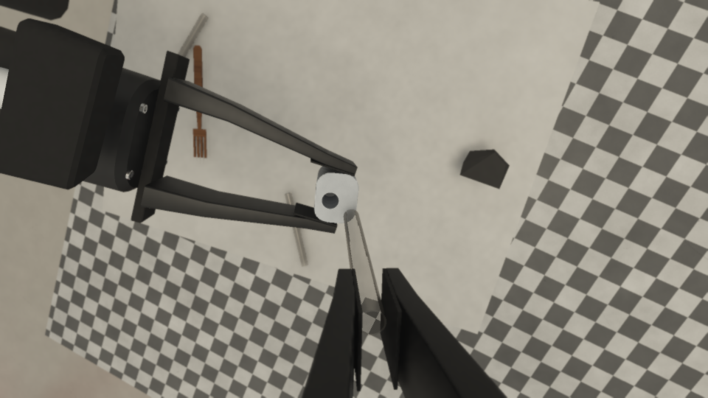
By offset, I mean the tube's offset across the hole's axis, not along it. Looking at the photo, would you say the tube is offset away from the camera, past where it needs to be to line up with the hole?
Yes
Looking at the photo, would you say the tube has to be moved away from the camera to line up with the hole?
No
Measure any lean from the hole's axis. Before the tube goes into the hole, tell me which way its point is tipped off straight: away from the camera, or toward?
Toward
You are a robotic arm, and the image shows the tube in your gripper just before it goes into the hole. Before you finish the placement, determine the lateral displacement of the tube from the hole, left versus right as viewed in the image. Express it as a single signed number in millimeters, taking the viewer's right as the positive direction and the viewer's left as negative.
+10.8 mm
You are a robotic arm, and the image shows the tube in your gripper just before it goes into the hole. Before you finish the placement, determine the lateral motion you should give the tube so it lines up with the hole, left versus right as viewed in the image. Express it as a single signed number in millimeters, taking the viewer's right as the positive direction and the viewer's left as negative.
-10.8 mm
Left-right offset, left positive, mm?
-10.8 mm
